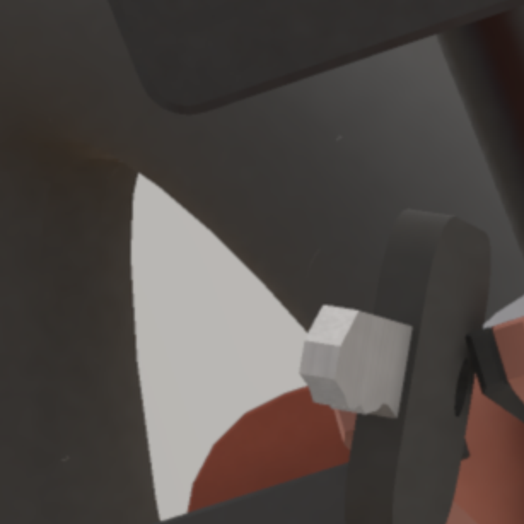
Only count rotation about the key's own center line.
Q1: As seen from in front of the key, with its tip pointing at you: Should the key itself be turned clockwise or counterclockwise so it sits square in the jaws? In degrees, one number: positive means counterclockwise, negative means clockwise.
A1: 27.0
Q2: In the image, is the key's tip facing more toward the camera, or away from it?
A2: Toward
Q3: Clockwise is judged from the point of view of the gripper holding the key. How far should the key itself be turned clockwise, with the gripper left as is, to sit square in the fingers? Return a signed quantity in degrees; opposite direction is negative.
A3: 27.0
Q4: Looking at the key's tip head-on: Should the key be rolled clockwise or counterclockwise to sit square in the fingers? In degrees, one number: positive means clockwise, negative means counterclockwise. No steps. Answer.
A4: -27.0
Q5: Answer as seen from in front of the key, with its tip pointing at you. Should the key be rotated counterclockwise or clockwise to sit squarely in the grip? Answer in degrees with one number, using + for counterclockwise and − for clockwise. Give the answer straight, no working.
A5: 27.0
